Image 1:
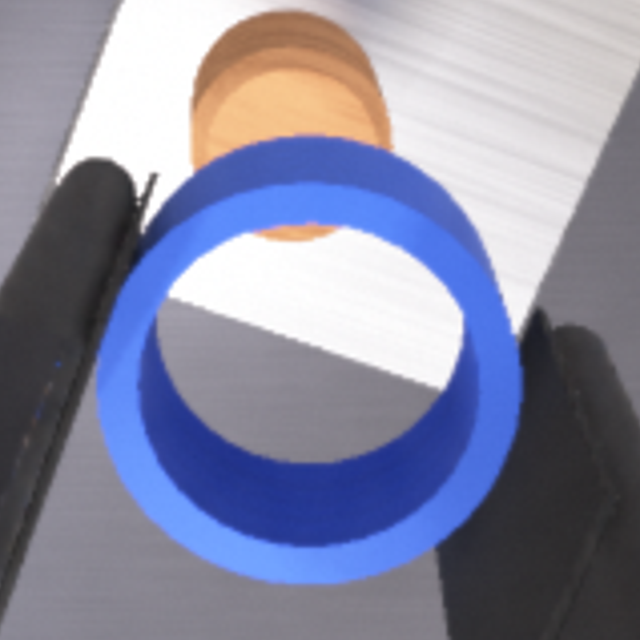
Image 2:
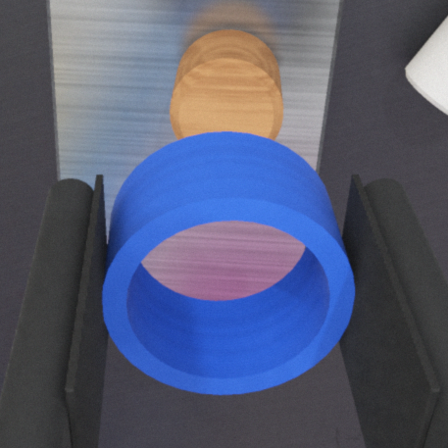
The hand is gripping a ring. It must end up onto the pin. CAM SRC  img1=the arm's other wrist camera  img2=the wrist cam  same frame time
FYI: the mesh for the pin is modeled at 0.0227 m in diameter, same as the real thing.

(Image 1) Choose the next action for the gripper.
Swing the ring's rear end 3° right and 5° away from the camera, pivoting on its leading end. Then guide it straight on.
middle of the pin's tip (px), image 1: [292, 152]
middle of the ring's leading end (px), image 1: [309, 320]
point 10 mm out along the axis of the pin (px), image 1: [296, 180]
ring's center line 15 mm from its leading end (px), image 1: [308, 378]
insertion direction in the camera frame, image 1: [-0.05, -0.33, 0.94]
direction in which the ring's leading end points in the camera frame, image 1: [0.00, -0.25, 0.97]
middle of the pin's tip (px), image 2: [226, 117]
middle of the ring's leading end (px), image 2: [220, 231]
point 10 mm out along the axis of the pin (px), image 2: [225, 138]
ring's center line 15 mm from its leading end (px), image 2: [226, 293]
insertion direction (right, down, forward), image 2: [0.08, -0.56, 0.82]
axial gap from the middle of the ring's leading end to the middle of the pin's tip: 46 mm
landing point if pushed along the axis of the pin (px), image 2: [226, 112]
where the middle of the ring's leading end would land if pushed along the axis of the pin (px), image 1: [287, 161]
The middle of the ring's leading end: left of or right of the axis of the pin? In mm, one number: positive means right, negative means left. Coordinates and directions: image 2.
0
